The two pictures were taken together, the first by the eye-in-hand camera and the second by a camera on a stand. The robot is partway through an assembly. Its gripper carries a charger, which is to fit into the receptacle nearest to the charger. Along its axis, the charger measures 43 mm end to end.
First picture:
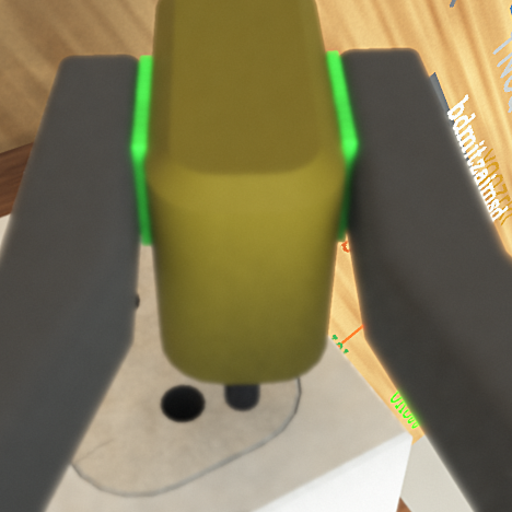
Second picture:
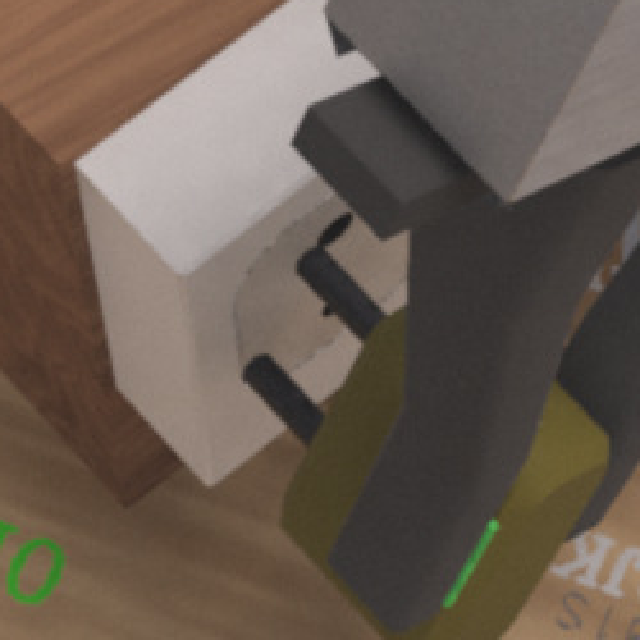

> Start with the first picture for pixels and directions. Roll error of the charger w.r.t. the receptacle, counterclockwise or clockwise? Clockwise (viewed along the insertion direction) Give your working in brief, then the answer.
Across its tip, its midline runs from [223, 337] to [255, 336]
Matched to the receptacle, that would run from [225, 343] to [253, 330]
So it's rolled about 28° clockwise
So: clockwise
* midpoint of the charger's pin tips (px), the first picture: [239, 337]
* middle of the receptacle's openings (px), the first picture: [149, 350]
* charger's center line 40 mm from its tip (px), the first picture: [239, 84]
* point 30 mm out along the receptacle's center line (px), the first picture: [131, 179]
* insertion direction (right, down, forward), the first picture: [0.03, 0.74, 0.67]
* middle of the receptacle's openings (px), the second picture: [336, 266]
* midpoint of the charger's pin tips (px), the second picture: [279, 311]
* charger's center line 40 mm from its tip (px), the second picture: [503, 550]
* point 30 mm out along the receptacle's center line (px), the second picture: [501, 440]
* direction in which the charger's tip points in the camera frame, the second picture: [-0.65, -0.72, 0.26]
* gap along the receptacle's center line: 2.2 mm
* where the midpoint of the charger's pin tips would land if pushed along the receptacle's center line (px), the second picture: [267, 298]
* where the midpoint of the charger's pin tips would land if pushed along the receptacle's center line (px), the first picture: [239, 347]
